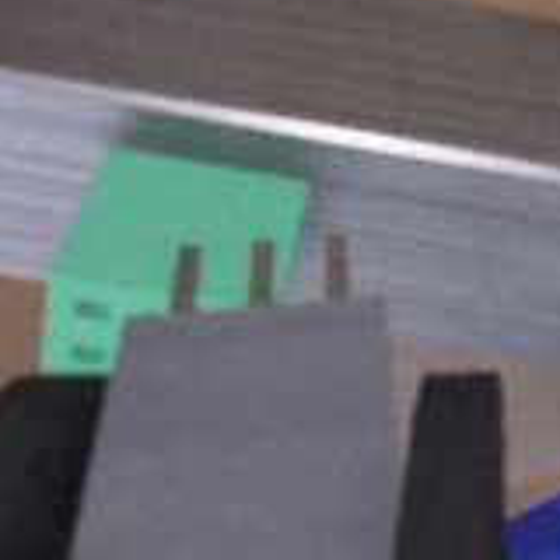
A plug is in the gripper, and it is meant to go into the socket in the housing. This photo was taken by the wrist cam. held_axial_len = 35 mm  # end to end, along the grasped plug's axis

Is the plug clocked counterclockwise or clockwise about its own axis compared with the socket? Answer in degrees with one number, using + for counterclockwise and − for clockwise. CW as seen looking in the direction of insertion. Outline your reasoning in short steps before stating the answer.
Across its tip, its midline runs from [179, 285] to [345, 273]
Matched to the socket, that would run from [180, 275] to [344, 283]
So it's rolled about 8° counterclockwise
Answer: 8

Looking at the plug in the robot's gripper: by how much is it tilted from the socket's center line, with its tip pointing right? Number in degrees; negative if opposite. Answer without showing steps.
-7

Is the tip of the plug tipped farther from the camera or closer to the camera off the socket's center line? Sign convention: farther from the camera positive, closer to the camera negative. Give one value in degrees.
14

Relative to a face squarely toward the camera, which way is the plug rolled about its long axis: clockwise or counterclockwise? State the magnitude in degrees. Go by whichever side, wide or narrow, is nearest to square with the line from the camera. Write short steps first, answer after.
Across its tip, its midline runs from [179, 285] to [345, 273]
Square to the camera, that would run from [179, 282] to [345, 276]
So it's rolled about 3° counterclockwise
Answer: Counterclockwise, 3°

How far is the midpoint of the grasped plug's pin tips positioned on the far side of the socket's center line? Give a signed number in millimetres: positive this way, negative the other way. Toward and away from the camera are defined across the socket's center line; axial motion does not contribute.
-12.6

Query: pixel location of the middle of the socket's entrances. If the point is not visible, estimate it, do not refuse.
[155, 346]

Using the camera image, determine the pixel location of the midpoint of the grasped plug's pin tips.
[263, 279]

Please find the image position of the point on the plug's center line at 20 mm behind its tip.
[248, 520]

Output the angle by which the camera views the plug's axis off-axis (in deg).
38°

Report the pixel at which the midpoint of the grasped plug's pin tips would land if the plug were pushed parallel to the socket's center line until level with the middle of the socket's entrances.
[270, 255]
